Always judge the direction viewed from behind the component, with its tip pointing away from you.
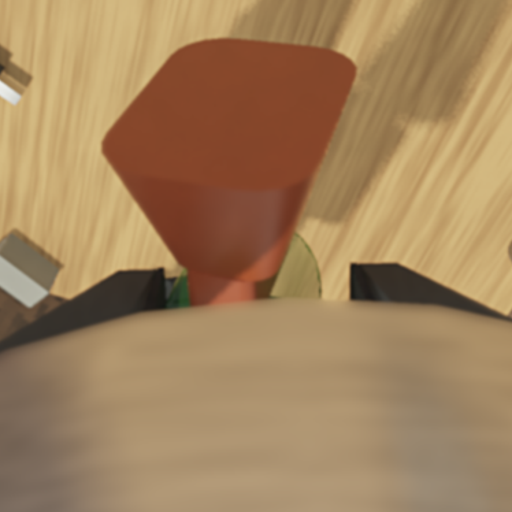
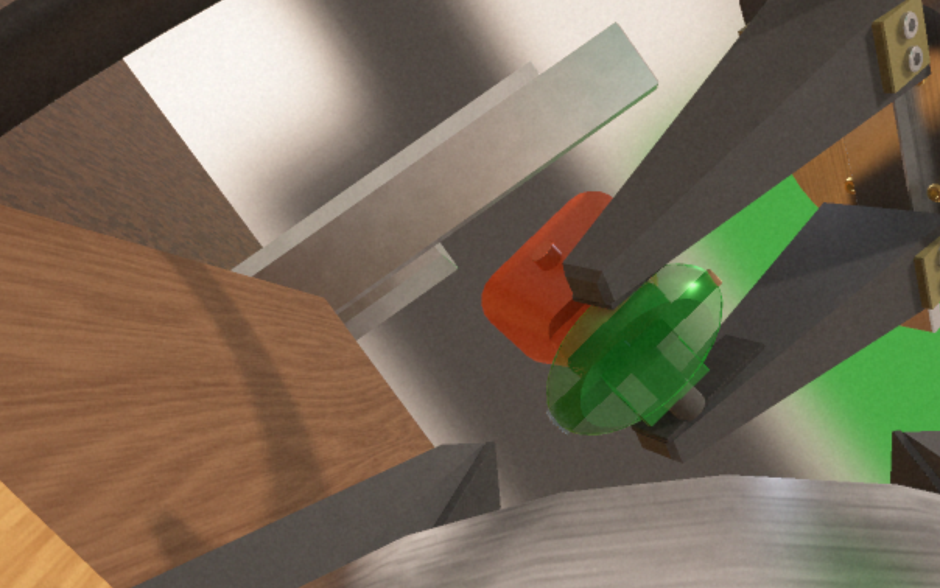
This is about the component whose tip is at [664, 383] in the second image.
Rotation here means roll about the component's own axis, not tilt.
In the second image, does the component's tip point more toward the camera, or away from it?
Toward
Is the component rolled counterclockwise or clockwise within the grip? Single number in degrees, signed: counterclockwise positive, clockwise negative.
-18
